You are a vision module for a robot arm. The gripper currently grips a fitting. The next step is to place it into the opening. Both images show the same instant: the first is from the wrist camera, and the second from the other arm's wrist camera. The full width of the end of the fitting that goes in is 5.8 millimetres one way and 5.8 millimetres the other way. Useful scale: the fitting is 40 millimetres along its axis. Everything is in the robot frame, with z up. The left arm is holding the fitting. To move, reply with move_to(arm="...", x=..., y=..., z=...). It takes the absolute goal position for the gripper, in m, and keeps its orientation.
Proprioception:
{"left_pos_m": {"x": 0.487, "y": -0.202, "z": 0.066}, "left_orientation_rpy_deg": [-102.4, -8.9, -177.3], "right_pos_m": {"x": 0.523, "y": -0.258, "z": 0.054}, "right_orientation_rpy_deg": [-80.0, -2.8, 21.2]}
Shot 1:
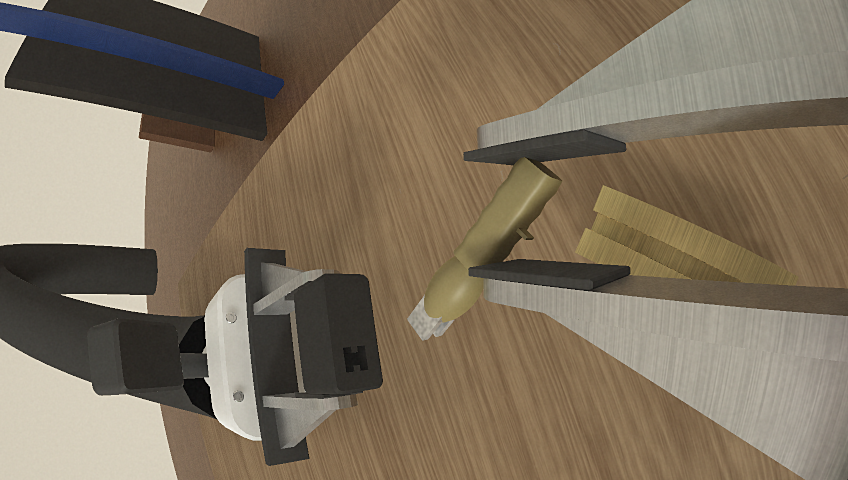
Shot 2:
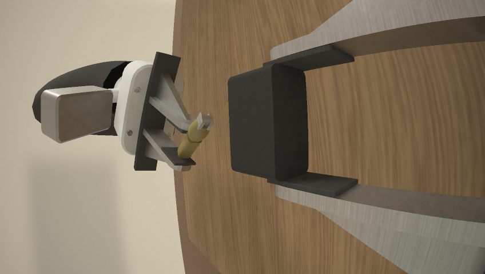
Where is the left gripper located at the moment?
{"x": 0.487, "y": -0.202, "z": 0.066}

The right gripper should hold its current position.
move_to(arm="right", x=0.523, y=-0.258, z=0.054)
